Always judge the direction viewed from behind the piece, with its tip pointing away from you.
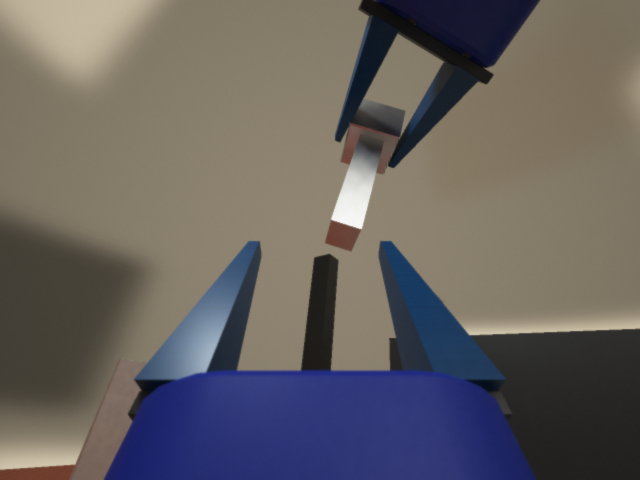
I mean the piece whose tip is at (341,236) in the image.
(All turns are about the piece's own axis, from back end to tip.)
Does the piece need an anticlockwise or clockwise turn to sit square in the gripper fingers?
Anticlockwise
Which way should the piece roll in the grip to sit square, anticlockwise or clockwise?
Anticlockwise
